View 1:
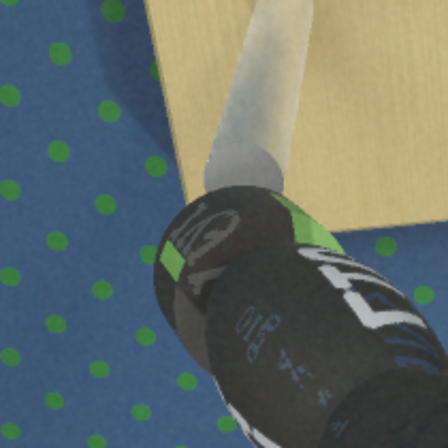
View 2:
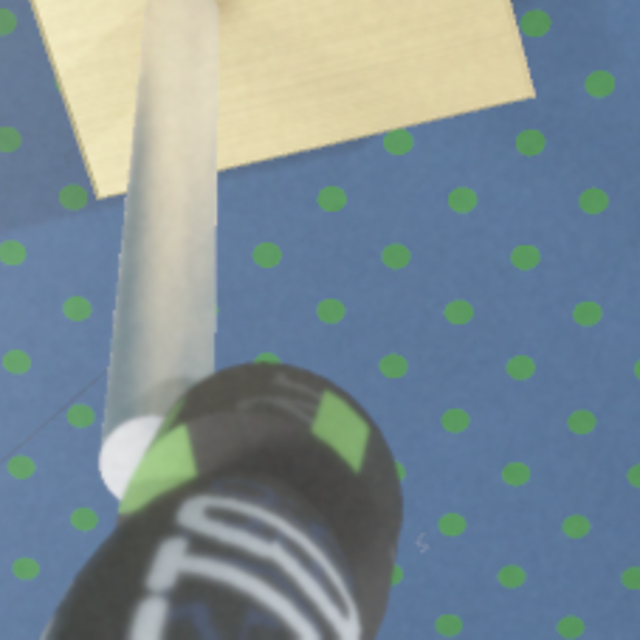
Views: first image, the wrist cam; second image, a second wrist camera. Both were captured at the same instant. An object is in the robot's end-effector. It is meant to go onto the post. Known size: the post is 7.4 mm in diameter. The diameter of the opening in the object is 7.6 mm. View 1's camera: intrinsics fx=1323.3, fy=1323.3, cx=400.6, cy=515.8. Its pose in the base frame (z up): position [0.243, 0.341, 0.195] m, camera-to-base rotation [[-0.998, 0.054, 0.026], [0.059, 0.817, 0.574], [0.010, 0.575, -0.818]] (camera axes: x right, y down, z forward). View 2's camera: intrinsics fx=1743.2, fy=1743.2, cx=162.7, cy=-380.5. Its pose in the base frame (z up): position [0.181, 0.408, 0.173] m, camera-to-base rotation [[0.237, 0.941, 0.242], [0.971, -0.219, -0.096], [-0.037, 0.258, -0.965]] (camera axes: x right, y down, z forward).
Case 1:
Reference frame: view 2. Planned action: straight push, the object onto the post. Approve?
Not yet. Swing the object's rear end 10° right and 19° away from the camera, pivoting on its leading end. Shift the object 7.5 mm left and 0.8 mm away from the camera. Then guide it straight on.
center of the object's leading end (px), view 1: (239, 272)
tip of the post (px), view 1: (243, 182)
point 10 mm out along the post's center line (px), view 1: (233, 225)
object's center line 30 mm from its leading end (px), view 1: (344, 387)
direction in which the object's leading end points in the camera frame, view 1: [-0.36, -0.44, 0.82]
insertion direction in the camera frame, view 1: [-0.01, -0.57, 0.82]
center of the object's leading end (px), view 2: (273, 493)
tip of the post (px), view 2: (156, 464)
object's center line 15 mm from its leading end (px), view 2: (232, 606)
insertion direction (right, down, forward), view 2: [0.04, -0.26, 0.97]
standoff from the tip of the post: 3.0 mm
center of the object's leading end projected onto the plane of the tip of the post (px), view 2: (272, 458)
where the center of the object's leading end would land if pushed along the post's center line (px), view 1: (242, 258)
